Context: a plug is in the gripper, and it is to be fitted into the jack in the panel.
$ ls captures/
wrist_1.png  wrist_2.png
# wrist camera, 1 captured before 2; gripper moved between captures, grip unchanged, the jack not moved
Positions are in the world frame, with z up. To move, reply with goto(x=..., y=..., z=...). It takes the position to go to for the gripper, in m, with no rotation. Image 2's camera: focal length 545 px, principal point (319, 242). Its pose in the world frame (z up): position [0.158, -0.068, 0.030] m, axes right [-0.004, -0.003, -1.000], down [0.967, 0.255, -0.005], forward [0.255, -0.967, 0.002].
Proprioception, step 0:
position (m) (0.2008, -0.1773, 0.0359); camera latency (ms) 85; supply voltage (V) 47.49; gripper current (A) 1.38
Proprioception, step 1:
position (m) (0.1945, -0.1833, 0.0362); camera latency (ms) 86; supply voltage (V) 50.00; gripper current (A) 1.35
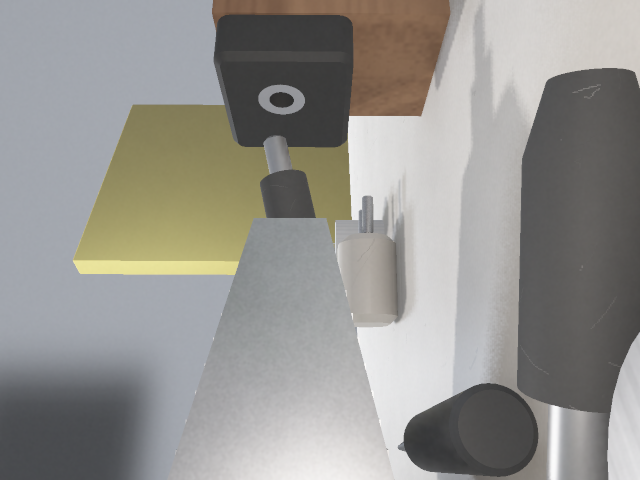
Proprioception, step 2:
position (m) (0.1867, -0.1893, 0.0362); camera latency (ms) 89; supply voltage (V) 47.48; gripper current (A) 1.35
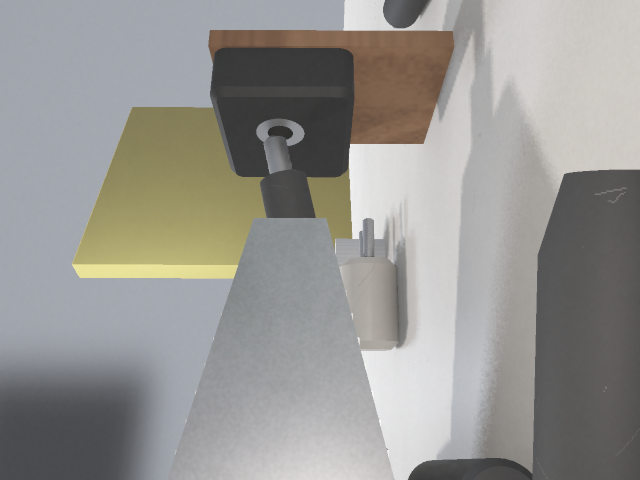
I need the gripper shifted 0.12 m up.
goto(x=0.1867, y=-0.1893, z=0.1562)
